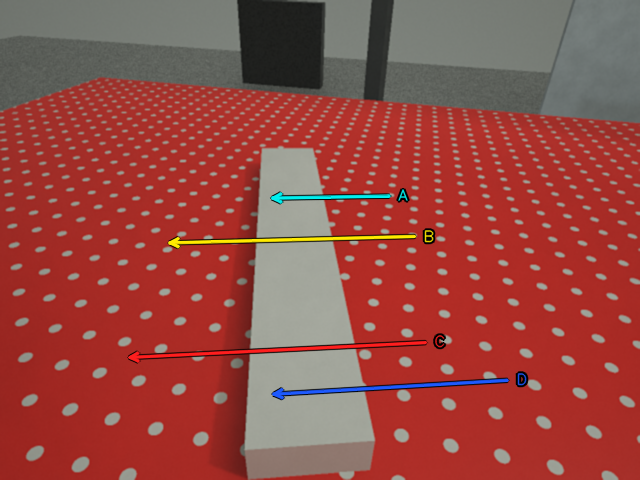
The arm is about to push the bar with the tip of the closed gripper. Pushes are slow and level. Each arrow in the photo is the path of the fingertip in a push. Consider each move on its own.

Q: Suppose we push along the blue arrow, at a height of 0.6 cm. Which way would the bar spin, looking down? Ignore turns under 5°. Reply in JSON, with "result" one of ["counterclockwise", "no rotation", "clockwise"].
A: {"result": "clockwise"}

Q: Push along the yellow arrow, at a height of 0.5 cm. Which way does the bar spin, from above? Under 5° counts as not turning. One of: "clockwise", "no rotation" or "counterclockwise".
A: counterclockwise

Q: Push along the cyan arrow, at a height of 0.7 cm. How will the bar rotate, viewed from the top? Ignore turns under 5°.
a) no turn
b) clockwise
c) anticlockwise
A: c
